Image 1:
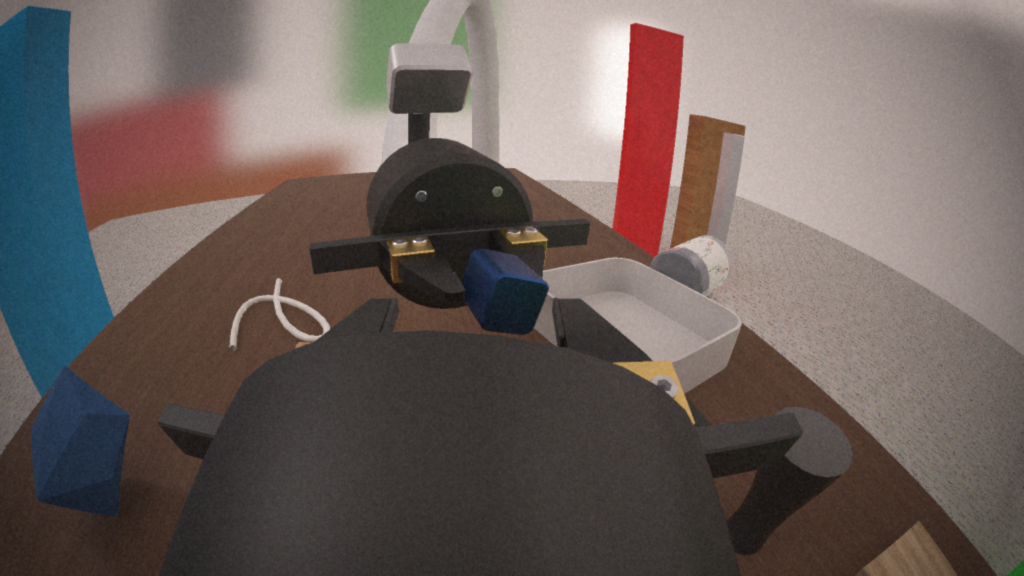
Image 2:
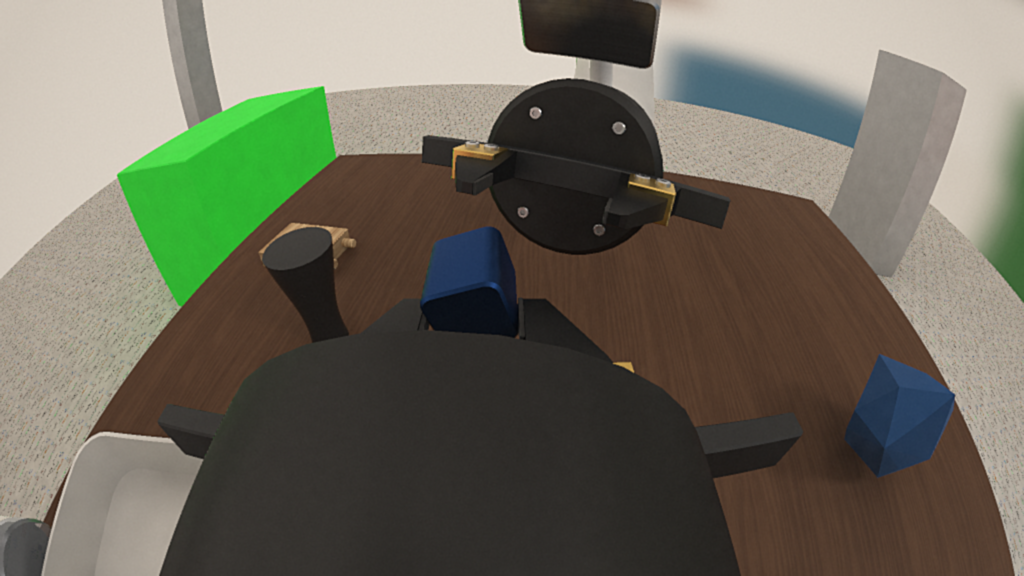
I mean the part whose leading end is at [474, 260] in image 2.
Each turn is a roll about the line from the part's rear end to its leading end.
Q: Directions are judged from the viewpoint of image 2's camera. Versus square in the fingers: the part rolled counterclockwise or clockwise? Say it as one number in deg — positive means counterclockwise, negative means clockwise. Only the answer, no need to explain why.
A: 17

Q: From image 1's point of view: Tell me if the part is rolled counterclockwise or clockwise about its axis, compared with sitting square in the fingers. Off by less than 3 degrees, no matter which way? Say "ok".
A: clockwise

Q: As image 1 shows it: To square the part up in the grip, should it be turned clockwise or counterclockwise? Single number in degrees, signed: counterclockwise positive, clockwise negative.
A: 17
